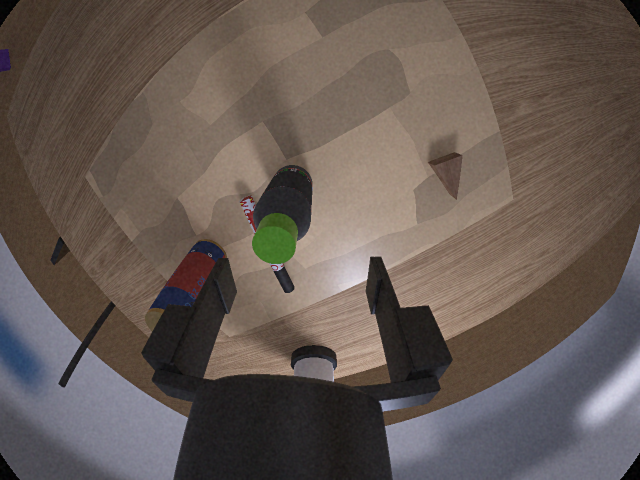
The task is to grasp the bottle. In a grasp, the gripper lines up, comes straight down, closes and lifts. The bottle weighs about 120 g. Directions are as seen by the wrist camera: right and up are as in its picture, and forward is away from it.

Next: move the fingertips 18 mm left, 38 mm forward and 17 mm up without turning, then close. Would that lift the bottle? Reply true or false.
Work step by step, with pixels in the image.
Open fingertips: (227, 241) and (328, 240)
Their height above the table: 120 mm
Way in: clear.
The fingers overlap it by 10 mm from their tips.
Width at the pads: 27 mm
Once gripped, the pads press on it head-on.
Weight: about 120 g
Center of mass: (286, 203), 3 mm horizontally from the middle of where it's gripped
The pads can hold that.
Answer: true

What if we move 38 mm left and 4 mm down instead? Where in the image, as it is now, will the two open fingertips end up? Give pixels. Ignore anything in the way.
(174, 279) and (292, 283)

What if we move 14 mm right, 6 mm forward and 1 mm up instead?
(260, 272) and (390, 270)
